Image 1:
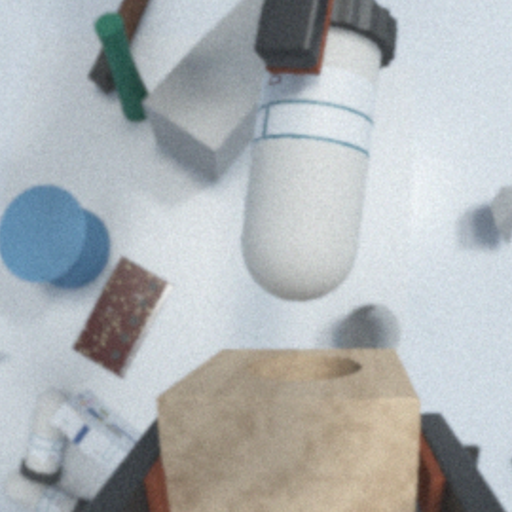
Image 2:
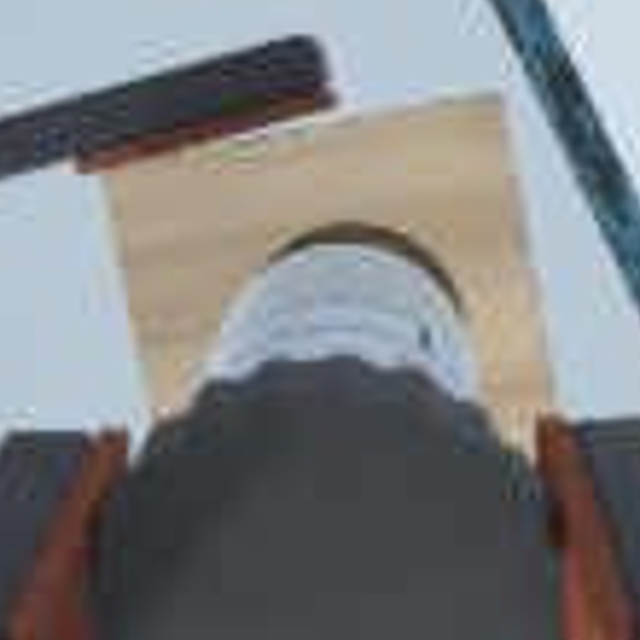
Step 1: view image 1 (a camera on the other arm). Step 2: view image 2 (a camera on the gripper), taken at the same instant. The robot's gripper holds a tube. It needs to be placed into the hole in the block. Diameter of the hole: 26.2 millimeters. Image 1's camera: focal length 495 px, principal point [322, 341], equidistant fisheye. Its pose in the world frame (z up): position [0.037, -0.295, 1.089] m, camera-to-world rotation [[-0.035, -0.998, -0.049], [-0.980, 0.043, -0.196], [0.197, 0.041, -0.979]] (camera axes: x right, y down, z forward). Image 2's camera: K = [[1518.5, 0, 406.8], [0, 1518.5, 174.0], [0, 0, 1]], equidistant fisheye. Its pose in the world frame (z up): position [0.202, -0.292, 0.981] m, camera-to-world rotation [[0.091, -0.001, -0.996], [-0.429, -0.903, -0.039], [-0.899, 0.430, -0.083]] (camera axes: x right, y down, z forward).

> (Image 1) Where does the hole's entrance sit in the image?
[302, 366]
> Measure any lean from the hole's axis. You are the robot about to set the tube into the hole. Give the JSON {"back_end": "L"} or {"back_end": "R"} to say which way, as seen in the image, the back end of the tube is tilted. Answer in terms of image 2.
{"back_end": "R"}
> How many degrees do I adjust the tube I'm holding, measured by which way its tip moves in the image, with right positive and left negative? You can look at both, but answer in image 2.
2°
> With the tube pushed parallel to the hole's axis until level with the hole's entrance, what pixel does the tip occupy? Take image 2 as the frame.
[353, 317]
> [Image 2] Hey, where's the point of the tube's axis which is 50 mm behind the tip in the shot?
[333, 523]
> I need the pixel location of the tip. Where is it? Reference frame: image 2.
[346, 336]
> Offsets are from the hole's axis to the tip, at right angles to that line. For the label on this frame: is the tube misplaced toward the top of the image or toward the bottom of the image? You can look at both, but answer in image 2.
Top
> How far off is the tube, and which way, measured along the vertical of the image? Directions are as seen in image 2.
2 mm toward the top
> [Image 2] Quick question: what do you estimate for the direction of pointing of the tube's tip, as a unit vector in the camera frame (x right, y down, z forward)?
[-0.02, -0.18, 0.98]
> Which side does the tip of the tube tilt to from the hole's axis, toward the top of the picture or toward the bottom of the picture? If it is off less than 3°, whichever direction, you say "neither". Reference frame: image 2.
up
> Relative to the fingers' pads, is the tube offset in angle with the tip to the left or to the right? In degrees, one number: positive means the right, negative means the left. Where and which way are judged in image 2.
0
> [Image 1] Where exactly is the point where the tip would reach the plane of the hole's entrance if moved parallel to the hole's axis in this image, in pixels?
[294, 366]
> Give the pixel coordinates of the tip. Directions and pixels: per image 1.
[292, 300]
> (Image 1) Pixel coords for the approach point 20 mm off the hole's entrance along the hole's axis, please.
[301, 276]
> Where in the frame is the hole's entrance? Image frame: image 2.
[353, 334]
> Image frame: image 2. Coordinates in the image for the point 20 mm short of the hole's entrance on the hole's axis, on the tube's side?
[343, 364]
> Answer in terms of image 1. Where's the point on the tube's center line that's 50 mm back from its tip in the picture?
[320, 81]
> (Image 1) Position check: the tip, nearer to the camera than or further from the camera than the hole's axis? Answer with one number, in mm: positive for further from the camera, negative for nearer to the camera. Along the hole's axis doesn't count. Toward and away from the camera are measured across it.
1
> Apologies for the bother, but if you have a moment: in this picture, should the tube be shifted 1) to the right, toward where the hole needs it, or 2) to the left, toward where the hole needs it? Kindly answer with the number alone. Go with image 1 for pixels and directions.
1
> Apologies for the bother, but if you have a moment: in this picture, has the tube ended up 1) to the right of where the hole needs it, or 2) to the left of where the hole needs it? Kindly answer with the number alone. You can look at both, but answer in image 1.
2
